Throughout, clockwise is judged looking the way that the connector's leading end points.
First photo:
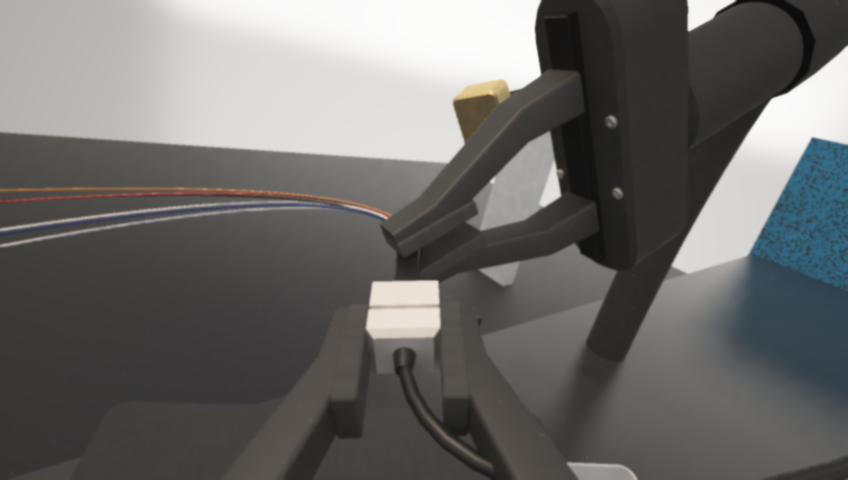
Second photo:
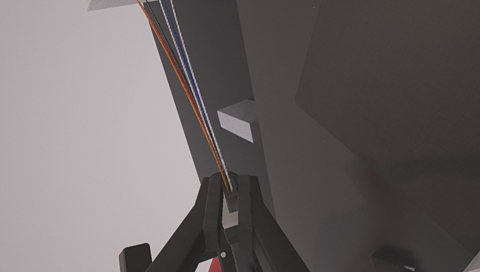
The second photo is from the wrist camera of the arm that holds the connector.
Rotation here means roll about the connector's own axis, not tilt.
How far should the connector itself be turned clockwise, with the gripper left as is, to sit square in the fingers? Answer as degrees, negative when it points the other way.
16
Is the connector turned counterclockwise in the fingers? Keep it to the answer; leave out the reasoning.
yes
